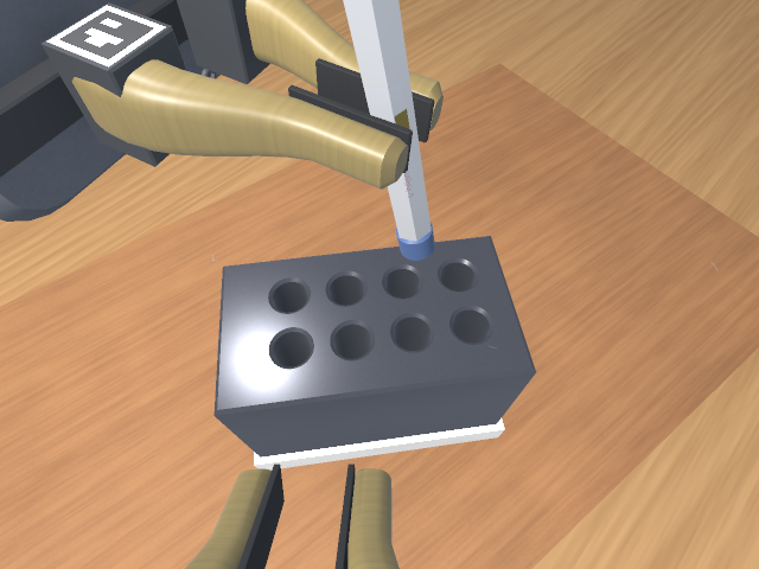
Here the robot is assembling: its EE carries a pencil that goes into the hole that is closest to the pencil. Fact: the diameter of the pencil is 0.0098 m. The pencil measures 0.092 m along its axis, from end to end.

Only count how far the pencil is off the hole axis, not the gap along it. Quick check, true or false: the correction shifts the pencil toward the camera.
True

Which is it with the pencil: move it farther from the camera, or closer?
Move it closer to the camera, 4.2 mm.

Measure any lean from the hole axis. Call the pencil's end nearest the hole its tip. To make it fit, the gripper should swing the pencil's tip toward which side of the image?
Left

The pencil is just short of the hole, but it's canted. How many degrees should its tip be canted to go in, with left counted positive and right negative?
+10°

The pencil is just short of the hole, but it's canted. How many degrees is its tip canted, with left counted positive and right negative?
-10°

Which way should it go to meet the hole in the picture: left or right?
Left

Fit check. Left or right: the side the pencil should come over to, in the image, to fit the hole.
Left
